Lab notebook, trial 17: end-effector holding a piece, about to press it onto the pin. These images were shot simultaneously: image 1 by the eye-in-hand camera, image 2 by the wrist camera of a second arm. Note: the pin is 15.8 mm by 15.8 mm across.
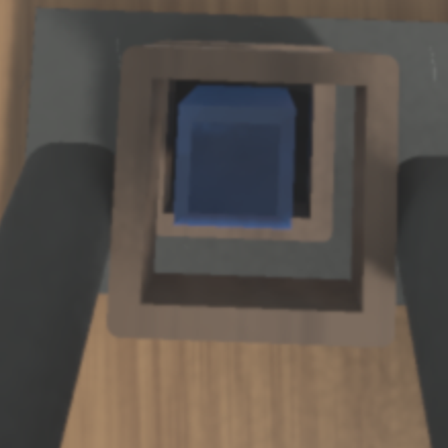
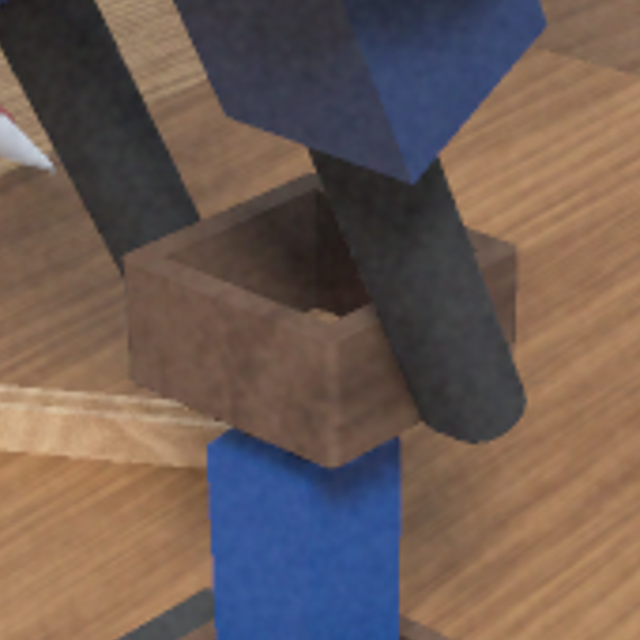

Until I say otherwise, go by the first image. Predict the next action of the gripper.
It's lined up and straight, so slide it straight on.
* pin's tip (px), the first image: (234, 168)
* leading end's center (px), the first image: (256, 174)
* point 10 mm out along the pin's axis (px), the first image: (232, 180)
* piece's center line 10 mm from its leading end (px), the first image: (255, 187)
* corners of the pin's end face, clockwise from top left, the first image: (192, 121), (280, 124), (277, 216), (187, 212)
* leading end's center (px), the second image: (322, 375)
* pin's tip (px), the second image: (303, 426)
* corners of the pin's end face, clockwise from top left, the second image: (230, 428), (300, 391), (375, 424), (306, 462)
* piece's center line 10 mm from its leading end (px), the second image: (321, 292)
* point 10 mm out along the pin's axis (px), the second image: (301, 346)
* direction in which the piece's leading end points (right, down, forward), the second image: [0.00, 0.77, 0.63]
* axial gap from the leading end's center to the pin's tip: 7.2 mm
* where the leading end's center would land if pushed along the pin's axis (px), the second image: (323, 433)
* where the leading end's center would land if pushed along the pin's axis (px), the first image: (256, 166)
